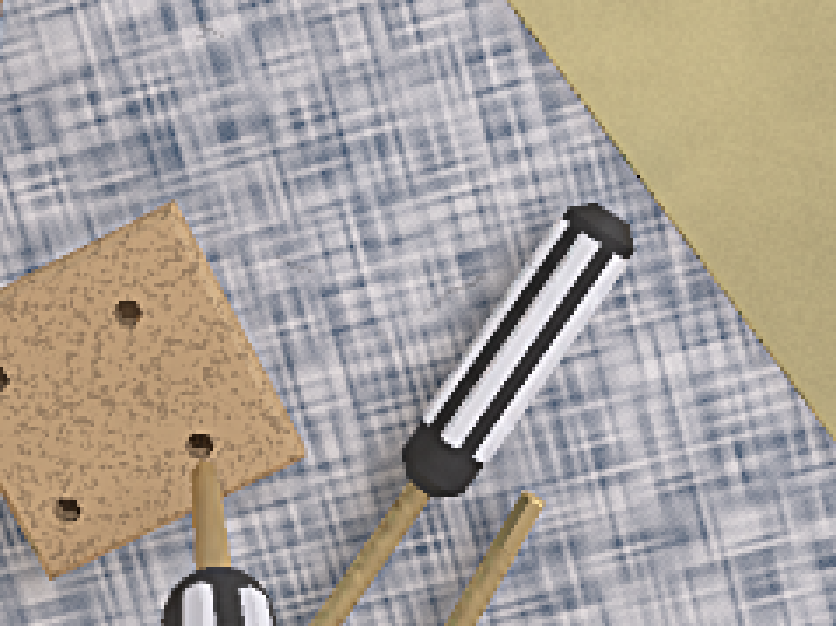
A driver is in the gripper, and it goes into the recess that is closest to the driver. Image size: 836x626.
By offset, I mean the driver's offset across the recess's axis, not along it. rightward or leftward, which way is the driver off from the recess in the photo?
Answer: rightward
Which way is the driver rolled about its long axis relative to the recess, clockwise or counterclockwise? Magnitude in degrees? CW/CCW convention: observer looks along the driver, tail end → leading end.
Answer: Unclear from this view: probably between 14° clockwise and 18° counterclockwise. I'd look again from closer, or from another side.
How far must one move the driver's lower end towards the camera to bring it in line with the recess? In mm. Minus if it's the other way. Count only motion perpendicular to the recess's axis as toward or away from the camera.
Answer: 0.7
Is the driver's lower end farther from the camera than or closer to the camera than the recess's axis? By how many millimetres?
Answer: 0.7 mm farther
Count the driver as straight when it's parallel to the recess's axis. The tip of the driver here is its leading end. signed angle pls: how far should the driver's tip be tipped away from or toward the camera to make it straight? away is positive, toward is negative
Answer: -8°
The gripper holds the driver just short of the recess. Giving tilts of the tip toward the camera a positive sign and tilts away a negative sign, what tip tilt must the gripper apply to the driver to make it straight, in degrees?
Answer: +8°
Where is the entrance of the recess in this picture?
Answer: [199, 446]
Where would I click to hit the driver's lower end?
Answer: [204, 473]
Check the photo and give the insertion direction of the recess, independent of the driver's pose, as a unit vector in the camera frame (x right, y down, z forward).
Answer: [0.03, -0.16, 0.99]
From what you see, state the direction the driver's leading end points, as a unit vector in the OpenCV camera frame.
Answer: [-0.02, -0.02, 1.00]
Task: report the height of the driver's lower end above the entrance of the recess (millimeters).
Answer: 10.3
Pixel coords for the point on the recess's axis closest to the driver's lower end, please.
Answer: [197, 468]
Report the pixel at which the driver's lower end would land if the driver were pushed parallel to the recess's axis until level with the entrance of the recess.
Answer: [206, 451]
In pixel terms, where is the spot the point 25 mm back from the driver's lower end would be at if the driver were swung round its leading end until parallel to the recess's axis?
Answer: [199, 536]
